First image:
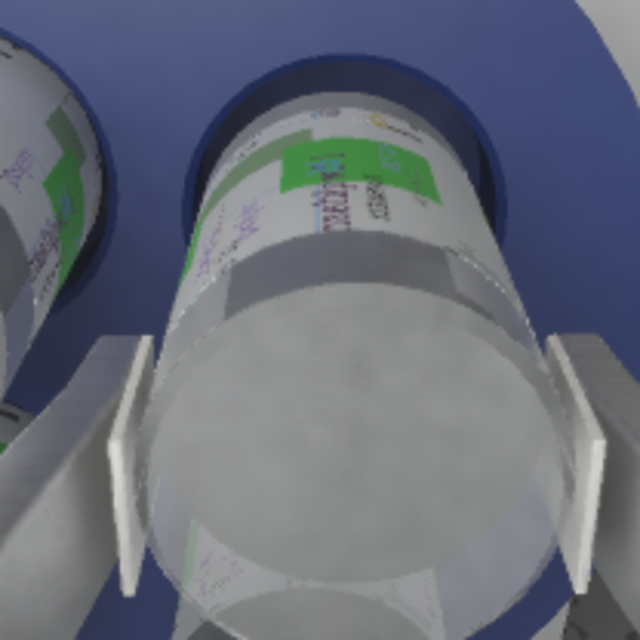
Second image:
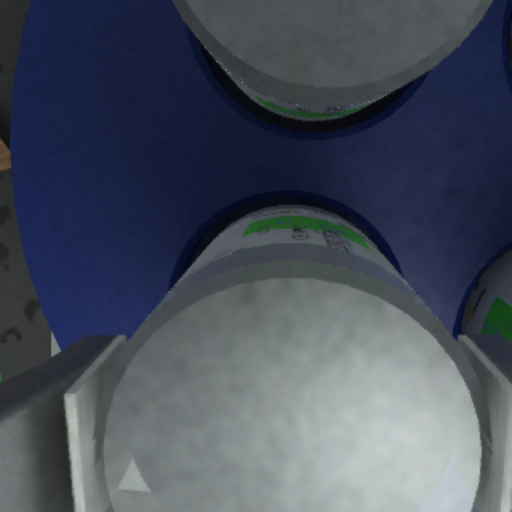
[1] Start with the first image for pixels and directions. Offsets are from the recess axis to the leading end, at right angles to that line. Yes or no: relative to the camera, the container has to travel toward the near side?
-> Yes

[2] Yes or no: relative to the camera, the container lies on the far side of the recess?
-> Yes

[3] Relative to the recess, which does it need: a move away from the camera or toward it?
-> toward

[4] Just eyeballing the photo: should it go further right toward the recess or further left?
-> It should go further right.
